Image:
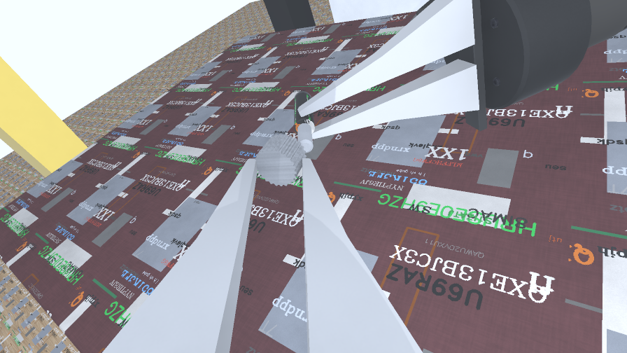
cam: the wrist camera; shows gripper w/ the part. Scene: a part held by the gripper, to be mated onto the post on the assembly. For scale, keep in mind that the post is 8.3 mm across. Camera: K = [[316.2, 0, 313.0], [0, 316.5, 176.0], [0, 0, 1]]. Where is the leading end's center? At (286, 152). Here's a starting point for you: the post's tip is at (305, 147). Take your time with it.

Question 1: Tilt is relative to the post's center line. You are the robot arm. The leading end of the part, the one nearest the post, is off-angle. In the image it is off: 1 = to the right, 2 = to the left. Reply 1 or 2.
1
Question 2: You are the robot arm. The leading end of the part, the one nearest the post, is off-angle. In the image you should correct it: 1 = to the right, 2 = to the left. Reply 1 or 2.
2
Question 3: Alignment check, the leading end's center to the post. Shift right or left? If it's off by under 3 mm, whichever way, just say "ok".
right
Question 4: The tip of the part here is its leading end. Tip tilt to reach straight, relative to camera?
6° away from the camera.
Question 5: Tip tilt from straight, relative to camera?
6° toward the camera.
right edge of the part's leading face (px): (304, 155)
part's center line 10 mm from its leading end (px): (279, 162)
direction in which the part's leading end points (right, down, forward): [0.30, -0.59, 0.75]
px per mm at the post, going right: 1.8
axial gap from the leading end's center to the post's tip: 7.3 mm
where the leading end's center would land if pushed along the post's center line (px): (286, 145)
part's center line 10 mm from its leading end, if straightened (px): (285, 161)
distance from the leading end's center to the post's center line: 10.3 mm
